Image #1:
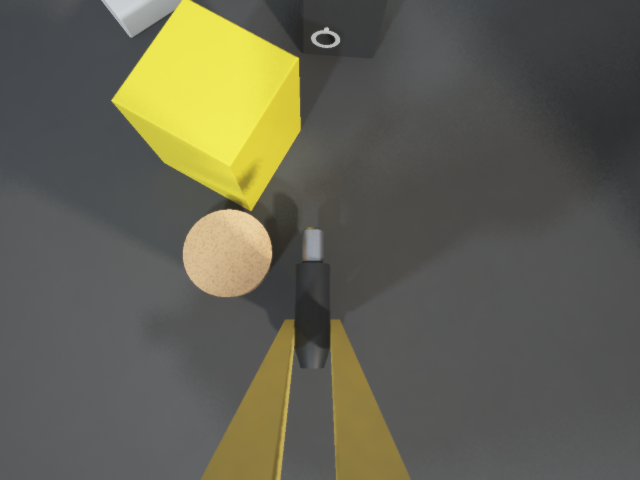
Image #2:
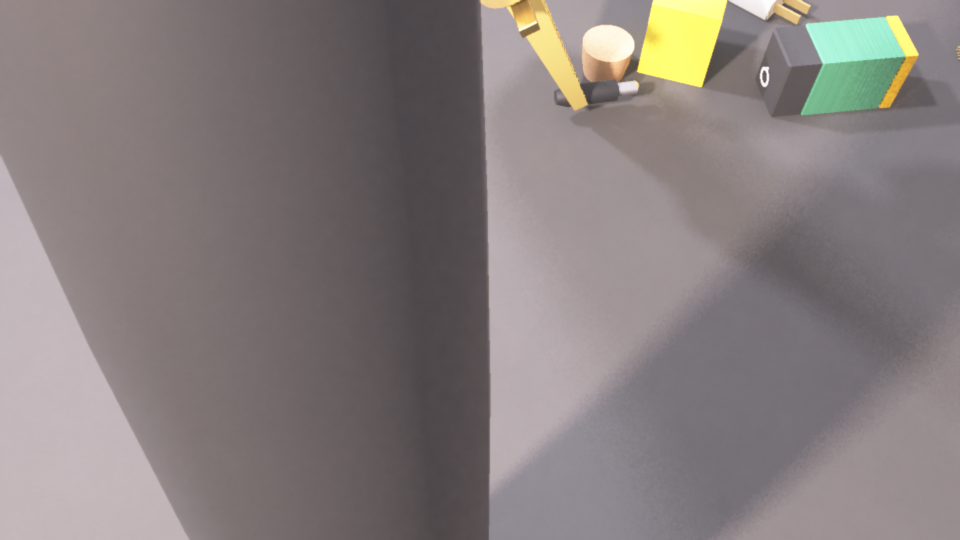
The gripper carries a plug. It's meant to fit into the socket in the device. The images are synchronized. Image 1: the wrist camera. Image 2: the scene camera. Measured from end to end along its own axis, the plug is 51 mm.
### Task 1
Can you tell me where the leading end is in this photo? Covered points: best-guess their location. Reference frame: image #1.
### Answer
[312, 228]
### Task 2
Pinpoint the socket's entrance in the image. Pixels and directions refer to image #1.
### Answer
[325, 39]
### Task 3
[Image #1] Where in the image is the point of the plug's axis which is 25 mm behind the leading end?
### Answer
[312, 294]
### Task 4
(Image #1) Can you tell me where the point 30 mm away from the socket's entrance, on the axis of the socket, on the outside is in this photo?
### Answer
[320, 106]
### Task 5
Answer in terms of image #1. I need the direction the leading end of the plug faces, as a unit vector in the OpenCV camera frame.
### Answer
[0.00, -0.98, 0.20]
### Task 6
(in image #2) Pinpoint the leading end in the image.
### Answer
[637, 87]
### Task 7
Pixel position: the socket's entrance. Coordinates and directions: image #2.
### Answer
[764, 76]
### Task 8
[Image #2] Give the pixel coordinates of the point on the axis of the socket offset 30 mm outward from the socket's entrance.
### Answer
[717, 81]
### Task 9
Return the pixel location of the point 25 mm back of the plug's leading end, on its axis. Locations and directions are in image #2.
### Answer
[597, 92]
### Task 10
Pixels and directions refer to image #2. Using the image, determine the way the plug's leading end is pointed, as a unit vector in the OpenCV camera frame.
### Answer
[0.98, -0.15, 0.14]
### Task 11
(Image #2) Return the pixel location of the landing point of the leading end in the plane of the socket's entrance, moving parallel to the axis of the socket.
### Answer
[765, 75]
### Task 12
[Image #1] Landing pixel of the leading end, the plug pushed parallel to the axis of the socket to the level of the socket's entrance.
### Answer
[326, 37]
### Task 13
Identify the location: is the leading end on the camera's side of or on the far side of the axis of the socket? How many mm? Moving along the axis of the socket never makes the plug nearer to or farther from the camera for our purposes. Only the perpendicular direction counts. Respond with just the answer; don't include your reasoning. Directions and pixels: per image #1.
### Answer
1.3 mm to the camera's side
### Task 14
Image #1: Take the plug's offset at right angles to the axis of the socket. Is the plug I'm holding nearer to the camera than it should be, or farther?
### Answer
It's nearer than it should be.
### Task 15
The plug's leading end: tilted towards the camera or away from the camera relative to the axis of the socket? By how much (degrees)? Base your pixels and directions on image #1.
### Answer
0.9° away
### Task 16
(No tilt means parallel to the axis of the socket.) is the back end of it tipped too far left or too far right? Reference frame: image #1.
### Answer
right
